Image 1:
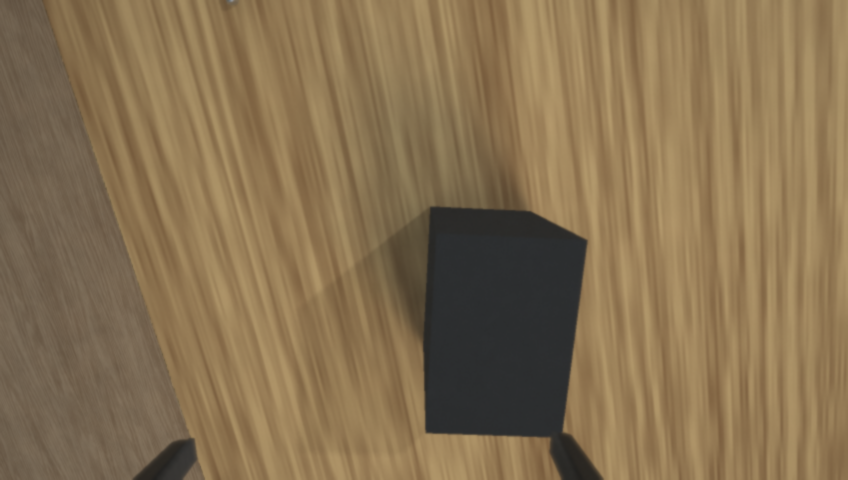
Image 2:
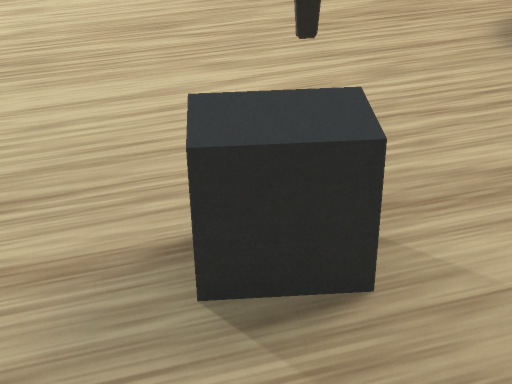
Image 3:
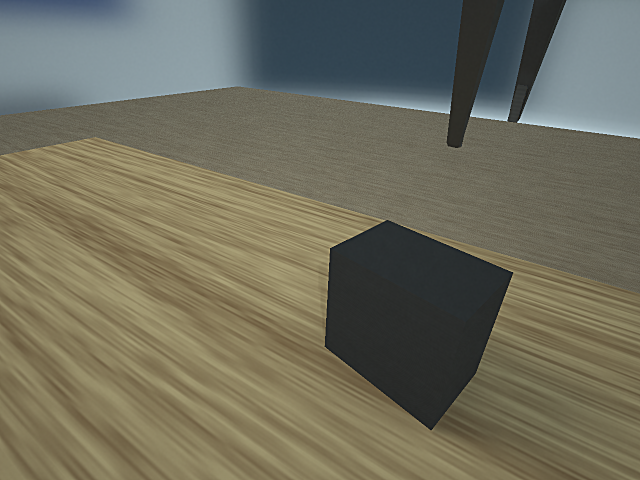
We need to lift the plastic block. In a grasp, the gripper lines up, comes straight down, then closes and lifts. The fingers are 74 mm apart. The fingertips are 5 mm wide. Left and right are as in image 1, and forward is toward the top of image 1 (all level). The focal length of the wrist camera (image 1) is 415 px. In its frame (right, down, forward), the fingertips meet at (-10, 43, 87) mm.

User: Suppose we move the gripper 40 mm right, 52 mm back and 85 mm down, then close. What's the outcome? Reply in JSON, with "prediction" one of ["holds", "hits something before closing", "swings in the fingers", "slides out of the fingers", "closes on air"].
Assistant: {"prediction": "closes on air"}

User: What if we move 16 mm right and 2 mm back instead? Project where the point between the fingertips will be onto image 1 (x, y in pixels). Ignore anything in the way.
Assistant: (451, 450)

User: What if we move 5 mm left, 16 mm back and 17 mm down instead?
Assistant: (363, 453)

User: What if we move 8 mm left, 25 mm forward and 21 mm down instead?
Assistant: (346, 296)

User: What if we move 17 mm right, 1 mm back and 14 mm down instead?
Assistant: (449, 406)

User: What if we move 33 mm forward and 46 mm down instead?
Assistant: (387, 244)

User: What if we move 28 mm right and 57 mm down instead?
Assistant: (473, 330)
